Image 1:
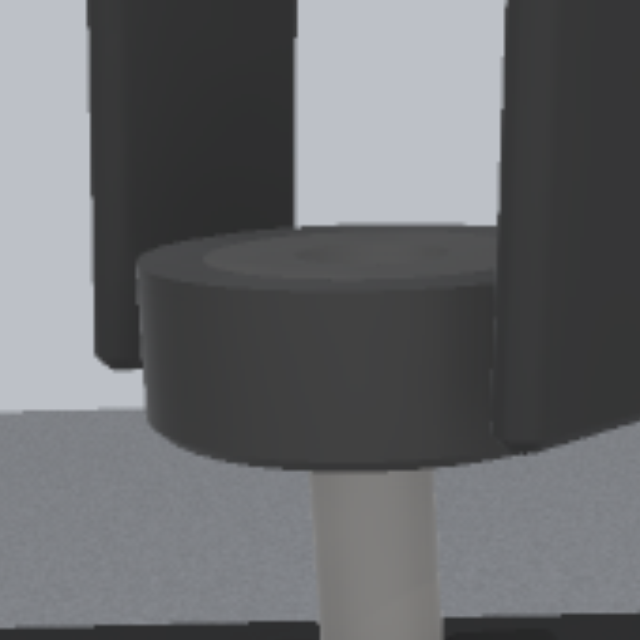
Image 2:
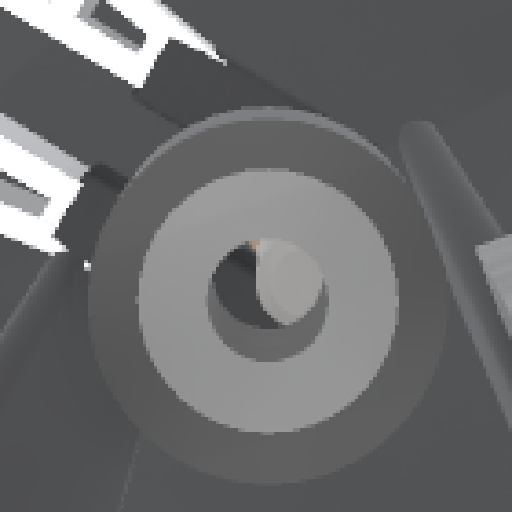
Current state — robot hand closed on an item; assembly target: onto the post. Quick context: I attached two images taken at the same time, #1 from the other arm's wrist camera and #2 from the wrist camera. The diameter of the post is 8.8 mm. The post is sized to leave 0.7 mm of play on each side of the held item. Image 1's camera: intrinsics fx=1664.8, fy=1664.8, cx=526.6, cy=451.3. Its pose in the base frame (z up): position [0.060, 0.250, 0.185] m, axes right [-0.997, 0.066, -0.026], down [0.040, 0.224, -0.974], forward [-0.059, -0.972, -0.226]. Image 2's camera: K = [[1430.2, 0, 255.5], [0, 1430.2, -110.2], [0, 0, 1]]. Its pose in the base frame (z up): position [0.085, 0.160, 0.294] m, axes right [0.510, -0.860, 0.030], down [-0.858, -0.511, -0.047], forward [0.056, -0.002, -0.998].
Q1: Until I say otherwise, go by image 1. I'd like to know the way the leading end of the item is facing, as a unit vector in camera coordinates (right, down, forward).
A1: [0.01, 0.97, 0.26]
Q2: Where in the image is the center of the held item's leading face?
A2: (377, 414)
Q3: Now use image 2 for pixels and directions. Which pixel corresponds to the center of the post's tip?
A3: (303, 283)
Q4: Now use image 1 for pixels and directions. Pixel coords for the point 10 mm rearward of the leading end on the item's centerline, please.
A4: (372, 266)
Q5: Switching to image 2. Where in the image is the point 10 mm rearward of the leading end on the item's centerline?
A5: (267, 298)
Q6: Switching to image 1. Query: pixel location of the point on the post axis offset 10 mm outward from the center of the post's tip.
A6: (359, 268)
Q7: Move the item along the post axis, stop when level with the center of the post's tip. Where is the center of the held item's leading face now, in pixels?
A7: (377, 423)
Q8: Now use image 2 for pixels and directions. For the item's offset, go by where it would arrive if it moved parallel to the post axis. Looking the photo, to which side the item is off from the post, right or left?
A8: Left
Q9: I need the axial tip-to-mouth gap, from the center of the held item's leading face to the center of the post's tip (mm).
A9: 0.6 mm
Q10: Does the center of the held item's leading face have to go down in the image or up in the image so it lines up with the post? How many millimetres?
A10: down, 1.1 mm
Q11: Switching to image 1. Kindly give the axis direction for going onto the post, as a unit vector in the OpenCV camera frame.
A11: [0.03, 0.96, 0.28]
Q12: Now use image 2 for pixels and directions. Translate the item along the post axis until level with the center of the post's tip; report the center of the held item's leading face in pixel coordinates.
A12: (267, 271)
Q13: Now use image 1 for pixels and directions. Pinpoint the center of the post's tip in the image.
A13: (368, 411)
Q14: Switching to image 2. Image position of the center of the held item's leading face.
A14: (267, 272)
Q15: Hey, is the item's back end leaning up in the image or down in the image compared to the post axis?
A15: down
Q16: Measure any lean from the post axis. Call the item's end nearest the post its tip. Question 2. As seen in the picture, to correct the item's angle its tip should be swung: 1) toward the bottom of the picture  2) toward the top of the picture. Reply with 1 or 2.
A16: 1
